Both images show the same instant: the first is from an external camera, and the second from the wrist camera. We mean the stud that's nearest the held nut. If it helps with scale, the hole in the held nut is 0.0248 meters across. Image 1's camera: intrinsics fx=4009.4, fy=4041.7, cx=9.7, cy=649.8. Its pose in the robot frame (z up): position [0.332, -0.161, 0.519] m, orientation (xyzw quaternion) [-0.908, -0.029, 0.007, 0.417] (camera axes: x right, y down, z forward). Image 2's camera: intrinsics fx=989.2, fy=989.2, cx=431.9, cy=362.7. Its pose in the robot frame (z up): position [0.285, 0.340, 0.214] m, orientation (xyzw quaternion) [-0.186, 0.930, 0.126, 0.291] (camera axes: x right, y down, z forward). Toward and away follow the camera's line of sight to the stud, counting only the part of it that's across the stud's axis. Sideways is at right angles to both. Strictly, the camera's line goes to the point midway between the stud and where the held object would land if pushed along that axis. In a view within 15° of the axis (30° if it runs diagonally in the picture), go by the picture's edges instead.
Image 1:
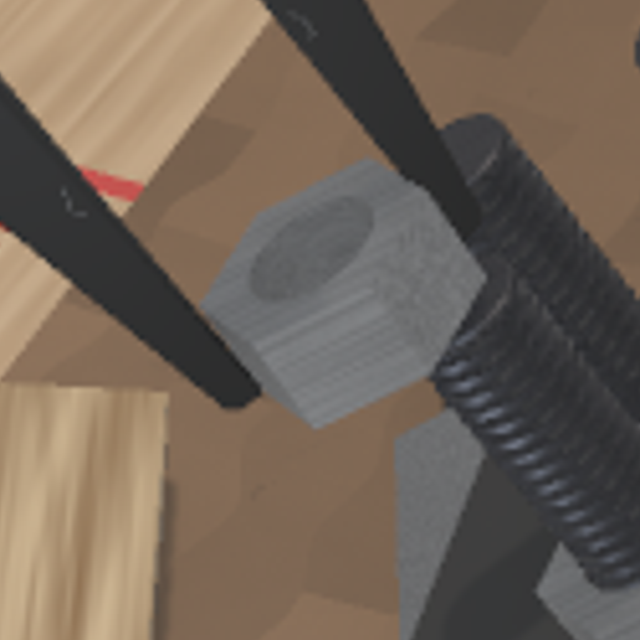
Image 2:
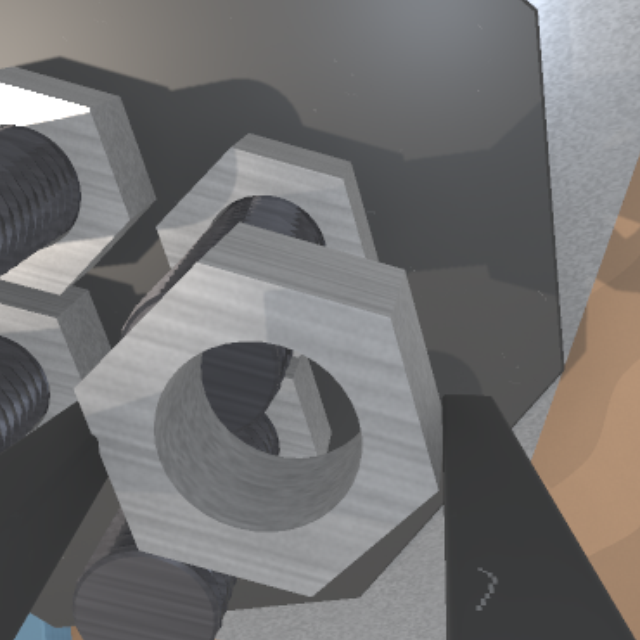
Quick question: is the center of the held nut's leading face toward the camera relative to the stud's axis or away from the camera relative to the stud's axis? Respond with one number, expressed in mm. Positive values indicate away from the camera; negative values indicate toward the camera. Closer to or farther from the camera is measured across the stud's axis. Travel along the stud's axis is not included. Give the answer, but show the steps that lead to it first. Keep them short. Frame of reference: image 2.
Image 2: leading end at (290, 376), stud at (197, 367)
Image 1: leading end at (373, 335), stud at (453, 303)
Let g be the gap along the axis, d the offset away from image 2's camera, and s the offset to the right in image 2
s ≈ 12.0 mm
In image 2 it looks -5.2 mm out along the axis: 0.42 g + 0.9 d - 0.09 s = -5.2
In image 1 it looks 4.4 mm out along the axis: 0.87 g + 0.42 d + 0.27 s = 4.4
Solving: g = 4.6 mm, d = -6.7 mm
So: -6.7

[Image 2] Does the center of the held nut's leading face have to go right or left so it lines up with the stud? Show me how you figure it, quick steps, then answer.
Leading end at (290, 376), stud at (197, 367)
Gap along the axis ≈ 4.8 mm
Pushed straight on, it lands at (294, 364)
Its miss has a component of 85.9 px right
Scale that way ≈ 7.16 px/mm
Offset = 85.9 / 7.16 = 12.0 mm
So: Left
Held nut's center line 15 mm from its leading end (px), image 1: (327, 272)
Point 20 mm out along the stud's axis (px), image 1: (388, 222)
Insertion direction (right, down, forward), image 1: [0.60, 0.63, 0.49]
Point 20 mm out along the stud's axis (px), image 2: (161, 426)
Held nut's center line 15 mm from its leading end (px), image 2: (267, 421)
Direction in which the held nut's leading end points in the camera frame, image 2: [0.05, -0.35, 0.93]
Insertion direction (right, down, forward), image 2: [0.00, -0.36, 0.93]
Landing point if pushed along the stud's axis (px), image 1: (389, 354)
